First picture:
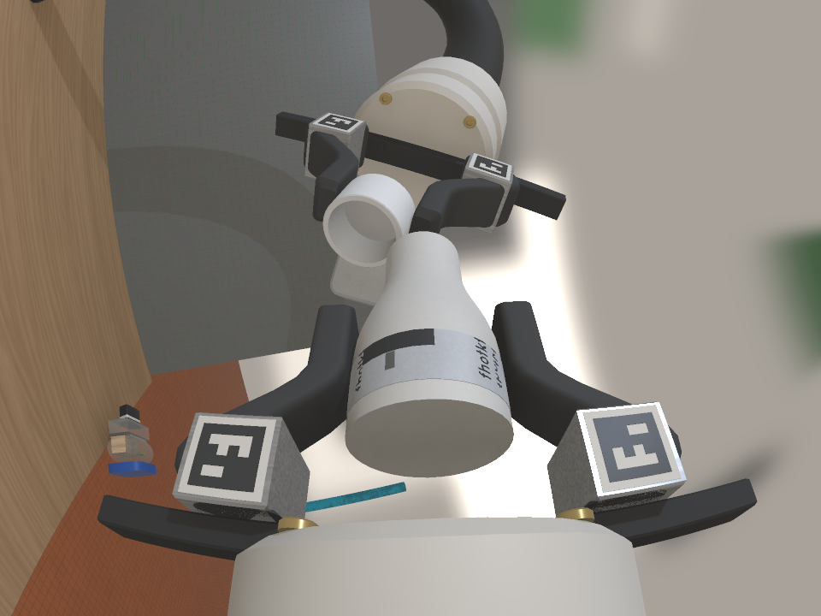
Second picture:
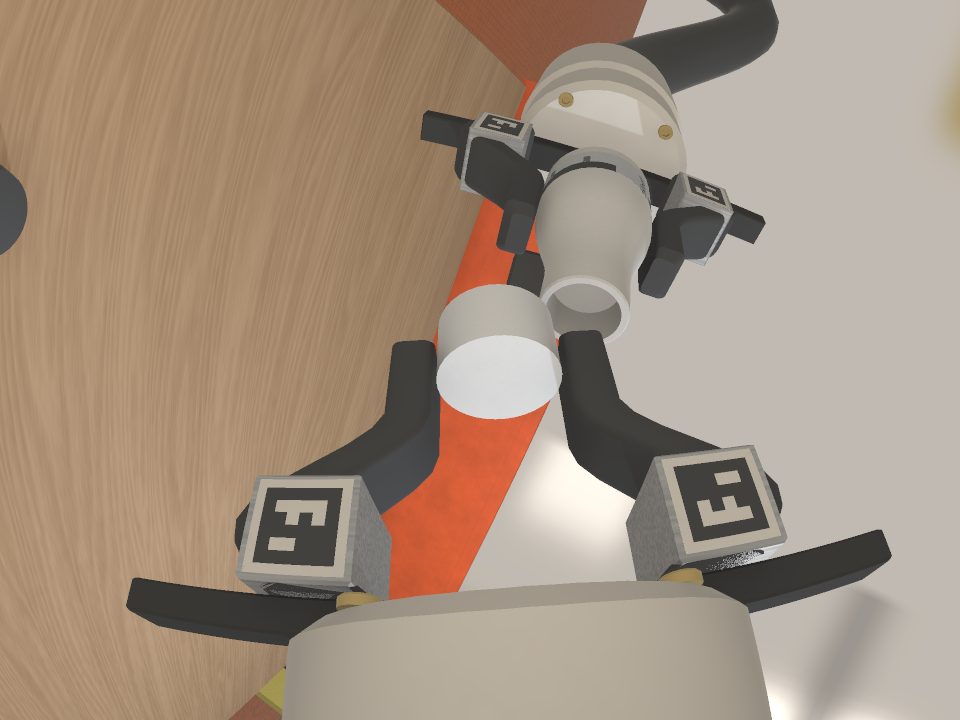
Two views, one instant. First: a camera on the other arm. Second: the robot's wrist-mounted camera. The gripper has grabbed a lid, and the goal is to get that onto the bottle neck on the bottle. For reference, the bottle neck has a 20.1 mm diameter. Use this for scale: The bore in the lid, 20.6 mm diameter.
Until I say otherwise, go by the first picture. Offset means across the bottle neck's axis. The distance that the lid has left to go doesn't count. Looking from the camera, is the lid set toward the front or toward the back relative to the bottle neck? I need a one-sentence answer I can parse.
It is set toward the front.
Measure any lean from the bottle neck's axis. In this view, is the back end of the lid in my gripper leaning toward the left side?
No
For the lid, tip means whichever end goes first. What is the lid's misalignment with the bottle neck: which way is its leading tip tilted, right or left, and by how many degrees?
Left, 15 degrees
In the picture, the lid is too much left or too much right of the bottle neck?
Too much left
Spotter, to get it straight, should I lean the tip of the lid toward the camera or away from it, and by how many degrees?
Away from the camera, 2°
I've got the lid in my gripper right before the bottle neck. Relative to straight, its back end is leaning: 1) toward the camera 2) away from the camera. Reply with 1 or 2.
2
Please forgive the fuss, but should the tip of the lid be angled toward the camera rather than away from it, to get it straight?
No
